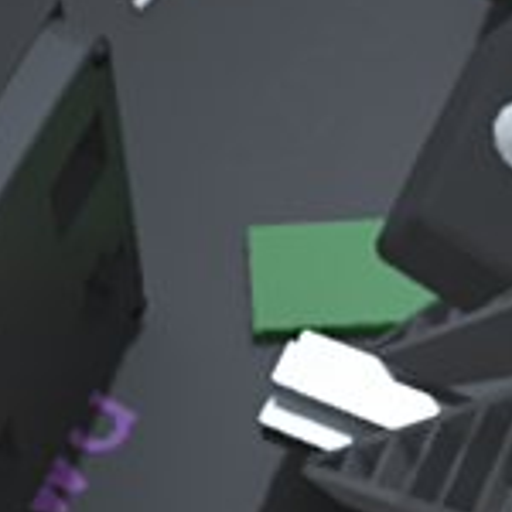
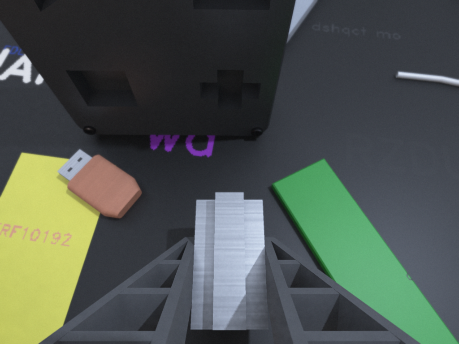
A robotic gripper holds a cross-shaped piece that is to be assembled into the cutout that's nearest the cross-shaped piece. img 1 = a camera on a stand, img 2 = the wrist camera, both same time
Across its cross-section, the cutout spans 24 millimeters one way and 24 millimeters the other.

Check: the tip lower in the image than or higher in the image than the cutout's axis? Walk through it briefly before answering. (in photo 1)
Tip at (283, 385), cutout at (99, 292)
Gap along the axis ≈ 44.8 mm
Pushed straight in, it lands at (102, 311)
Its miss has a component of 17.0 px toward the bottom of the picture
Scale that way ≈ 4.53 px/mm
Offset = 17.0 / 4.53 = 3.8 mm
Final answer: Lower
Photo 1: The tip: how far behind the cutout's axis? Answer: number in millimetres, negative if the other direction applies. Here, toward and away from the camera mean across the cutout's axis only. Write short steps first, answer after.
Photo 1: tip at (283, 385), cutout at (99, 292)
Photo 2: tip at (229, 204), cutout at (230, 91)
Let g be the gap along the axis, d the offset away from photo 1's camera, and s the offset downward in photo 1
s ≈ 3.7 mm
In photo 1 it looks 45.3 mm out along the axis: 0.96 g + 0.29 d = 45.3
In photo 2 it looks 0.0 mm across the axis (right is positive): 0.41 d - 0.91 s = 0.0
Solving: g = 44.7 mm, d = 8.2 mm
Final answer: +8.2
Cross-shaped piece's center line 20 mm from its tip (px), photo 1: (367, 418)
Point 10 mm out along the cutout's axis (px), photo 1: (139, 308)
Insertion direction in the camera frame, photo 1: [-0.91, -0.33, 0.26]
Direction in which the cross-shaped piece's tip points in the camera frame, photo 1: [-0.91, -0.33, 0.25]
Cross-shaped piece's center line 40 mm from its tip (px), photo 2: (229, 324)
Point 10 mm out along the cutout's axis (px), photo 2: (229, 111)
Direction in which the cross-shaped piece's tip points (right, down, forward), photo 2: [0.00, -0.91, 0.42]
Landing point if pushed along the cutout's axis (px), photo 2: (229, 105)
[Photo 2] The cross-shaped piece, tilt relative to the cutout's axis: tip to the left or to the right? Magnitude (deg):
0°
